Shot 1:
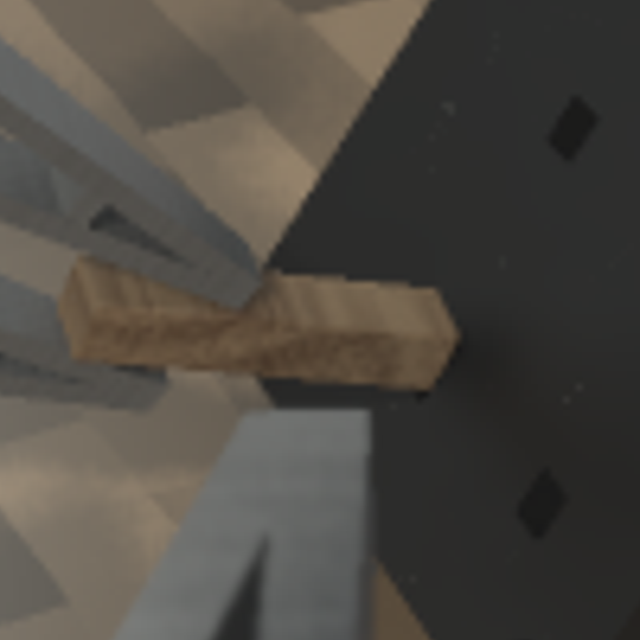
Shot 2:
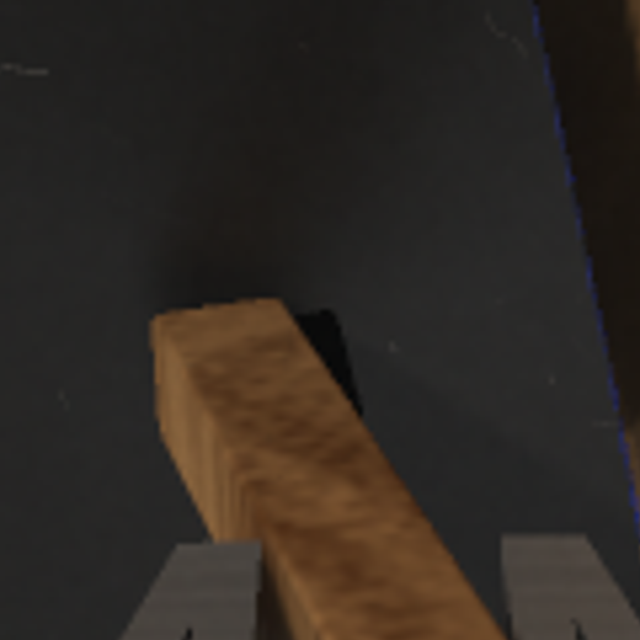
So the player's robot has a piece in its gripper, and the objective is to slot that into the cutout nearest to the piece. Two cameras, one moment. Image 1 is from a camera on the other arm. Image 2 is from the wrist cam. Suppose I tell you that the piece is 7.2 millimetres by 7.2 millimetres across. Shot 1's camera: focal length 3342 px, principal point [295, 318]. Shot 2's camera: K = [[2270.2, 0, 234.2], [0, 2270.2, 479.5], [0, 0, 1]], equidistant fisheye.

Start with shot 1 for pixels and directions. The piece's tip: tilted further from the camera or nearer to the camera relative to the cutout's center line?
Nearer

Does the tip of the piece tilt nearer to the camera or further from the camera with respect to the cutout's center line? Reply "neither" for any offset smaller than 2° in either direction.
Nearer

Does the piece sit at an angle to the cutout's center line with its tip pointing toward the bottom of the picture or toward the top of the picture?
Up

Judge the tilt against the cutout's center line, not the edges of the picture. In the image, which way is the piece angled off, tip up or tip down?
Tip up

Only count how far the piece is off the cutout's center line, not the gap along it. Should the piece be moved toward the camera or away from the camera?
away from the camera

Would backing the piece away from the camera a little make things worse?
No

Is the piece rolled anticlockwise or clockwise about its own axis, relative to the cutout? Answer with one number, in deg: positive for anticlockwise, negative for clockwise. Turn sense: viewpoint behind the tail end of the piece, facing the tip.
-12

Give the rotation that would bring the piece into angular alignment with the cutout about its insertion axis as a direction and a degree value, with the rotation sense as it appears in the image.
anticlockwise 12 deg
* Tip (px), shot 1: [432, 339]
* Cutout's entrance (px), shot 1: [426, 353]
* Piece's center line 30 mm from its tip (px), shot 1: [149, 313]
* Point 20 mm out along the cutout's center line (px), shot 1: [266, 293]
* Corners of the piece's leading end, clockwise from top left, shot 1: [435, 286], [458, 337], [429, 392], [406, 341]
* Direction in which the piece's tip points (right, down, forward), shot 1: [0.89, 0.08, 0.45]
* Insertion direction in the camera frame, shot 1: [0.78, 0.29, 0.56]
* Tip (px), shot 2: [220, 366]
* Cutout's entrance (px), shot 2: [284, 381]
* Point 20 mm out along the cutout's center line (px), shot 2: [287, 580]
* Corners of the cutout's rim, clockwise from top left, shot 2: [200, 337], [335, 307], [366, 425], [235, 453]
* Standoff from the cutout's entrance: 2.8 mm
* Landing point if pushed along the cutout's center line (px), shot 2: [221, 342]
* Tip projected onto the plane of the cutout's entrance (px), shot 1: [454, 347]

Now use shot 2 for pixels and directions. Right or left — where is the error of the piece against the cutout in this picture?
Left

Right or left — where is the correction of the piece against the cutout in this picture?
Right
